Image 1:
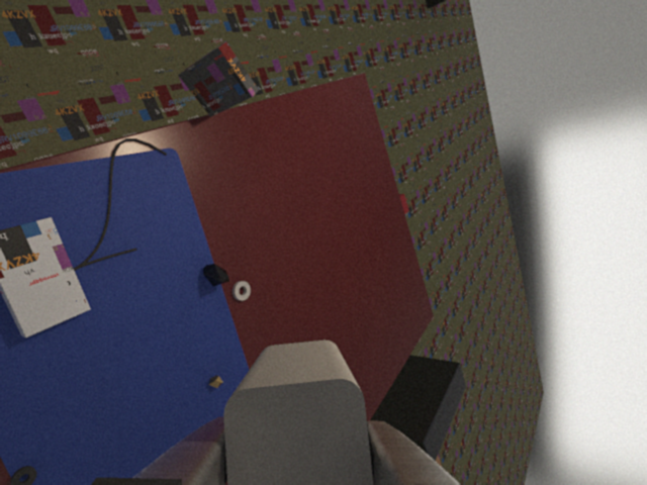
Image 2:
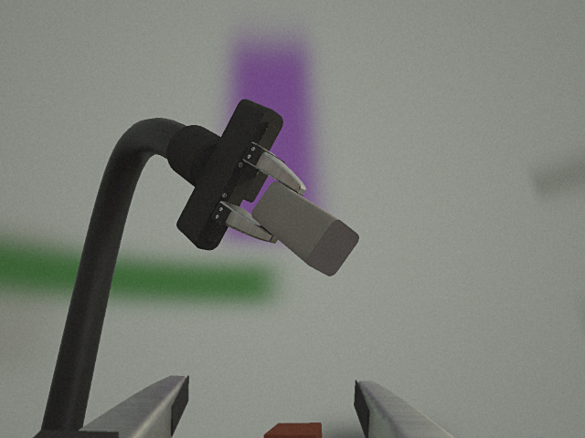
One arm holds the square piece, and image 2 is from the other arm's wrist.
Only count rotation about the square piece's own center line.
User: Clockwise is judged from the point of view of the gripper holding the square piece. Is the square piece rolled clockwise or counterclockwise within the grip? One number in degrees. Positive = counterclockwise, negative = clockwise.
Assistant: 8

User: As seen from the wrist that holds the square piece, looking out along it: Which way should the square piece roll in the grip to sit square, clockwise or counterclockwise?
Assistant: clockwise

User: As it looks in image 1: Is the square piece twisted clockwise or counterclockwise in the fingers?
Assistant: counterclockwise
